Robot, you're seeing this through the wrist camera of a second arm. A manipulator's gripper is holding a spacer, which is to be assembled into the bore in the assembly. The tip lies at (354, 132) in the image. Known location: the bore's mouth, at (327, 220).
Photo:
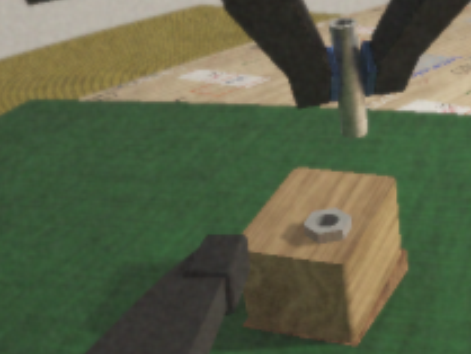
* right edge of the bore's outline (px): (338, 219)
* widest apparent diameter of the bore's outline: 24 px
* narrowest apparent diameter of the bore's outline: 13 px
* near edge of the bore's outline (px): (327, 226)
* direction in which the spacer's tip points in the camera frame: [0.08, 0.83, 0.55]
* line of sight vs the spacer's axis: 63.5°
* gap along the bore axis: 0.041 m
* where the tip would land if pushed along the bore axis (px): (366, 255)
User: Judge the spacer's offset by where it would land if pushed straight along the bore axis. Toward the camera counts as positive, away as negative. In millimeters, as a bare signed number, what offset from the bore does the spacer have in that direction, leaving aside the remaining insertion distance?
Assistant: 22
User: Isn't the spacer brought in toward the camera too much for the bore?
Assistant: Yes
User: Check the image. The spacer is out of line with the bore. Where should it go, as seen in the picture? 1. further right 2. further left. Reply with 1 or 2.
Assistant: 2
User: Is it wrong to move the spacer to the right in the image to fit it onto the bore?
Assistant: Yes
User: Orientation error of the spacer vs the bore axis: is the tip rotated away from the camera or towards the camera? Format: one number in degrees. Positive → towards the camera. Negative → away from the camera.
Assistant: 0.2
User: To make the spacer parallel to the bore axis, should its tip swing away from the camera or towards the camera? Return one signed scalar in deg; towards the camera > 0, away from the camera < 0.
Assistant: -0.2
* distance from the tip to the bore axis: 0.024 m
